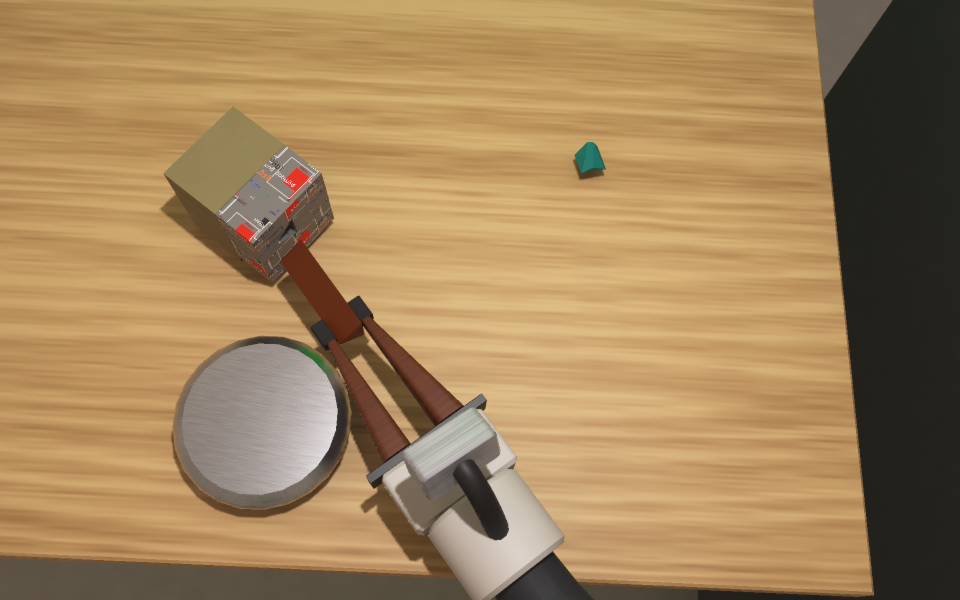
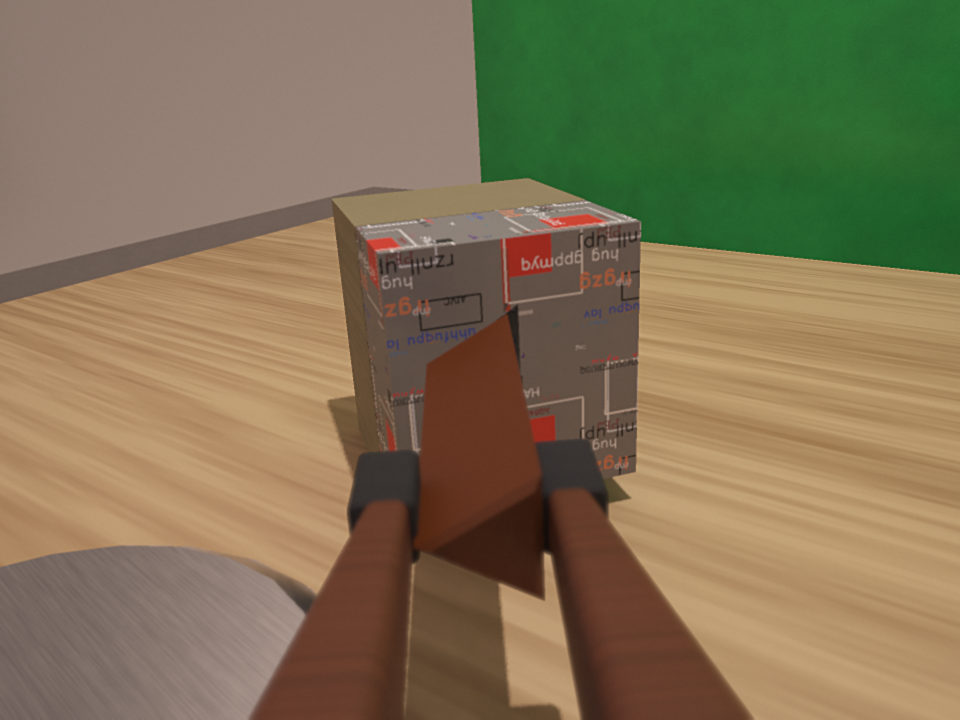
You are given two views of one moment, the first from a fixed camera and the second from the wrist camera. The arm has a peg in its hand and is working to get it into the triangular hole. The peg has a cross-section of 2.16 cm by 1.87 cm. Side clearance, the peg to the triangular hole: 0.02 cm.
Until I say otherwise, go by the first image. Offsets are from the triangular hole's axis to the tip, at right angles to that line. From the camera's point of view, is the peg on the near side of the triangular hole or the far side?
The near side.

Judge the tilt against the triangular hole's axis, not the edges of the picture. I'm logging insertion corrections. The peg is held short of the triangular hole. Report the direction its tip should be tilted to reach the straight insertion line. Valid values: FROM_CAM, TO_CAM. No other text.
TO_CAM

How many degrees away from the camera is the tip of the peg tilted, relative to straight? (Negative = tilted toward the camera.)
3°

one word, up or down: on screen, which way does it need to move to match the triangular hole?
up

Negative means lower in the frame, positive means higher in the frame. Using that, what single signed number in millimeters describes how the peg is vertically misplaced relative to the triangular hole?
-6.6 mm

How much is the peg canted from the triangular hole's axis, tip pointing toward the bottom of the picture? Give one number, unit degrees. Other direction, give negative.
-15

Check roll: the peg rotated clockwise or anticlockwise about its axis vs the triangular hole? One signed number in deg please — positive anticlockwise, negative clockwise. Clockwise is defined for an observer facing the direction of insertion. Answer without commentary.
0
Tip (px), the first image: (294, 250)
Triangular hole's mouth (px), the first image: (288, 232)
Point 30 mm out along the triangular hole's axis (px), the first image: (321, 258)
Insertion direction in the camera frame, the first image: [-0.78, -0.59, 0.19]
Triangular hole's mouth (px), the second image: (495, 350)
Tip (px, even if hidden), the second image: (481, 358)
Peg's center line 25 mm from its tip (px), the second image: (486, 404)
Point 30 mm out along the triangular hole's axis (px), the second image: (539, 395)
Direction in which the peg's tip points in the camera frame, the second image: [-0.04, -0.37, 0.93]
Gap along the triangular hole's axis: 14.0 mm
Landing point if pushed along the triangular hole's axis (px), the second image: (464, 339)
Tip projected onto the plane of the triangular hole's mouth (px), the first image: (279, 237)

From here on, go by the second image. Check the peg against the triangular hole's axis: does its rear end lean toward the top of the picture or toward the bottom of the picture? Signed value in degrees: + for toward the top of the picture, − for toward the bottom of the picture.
-1
